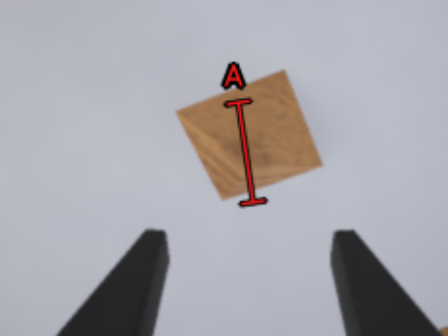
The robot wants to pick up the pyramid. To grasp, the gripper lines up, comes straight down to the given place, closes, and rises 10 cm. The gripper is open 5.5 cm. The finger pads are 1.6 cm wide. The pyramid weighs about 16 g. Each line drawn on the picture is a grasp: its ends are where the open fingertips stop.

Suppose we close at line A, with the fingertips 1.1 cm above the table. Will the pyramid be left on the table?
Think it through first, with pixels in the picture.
Open fingertips: (238, 102) and (253, 202)
Way in: clear.
The fingers overlap it by 0.9 cm from their tips.
They meet a corner or a slope.
That's too steep for friction to hold.
Answer: Yes
